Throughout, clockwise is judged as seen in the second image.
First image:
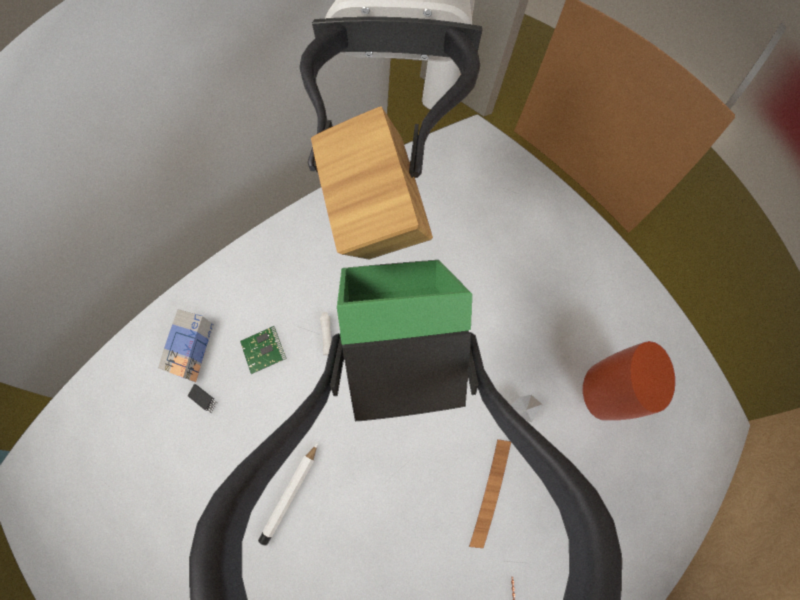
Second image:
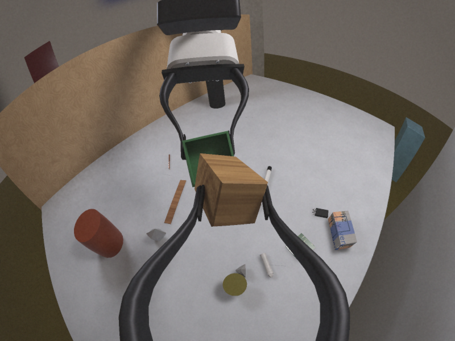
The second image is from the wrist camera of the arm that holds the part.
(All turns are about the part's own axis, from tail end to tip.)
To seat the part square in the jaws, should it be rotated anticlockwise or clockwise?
anticlockwise
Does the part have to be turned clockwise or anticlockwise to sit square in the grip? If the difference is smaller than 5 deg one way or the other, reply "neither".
anticlockwise
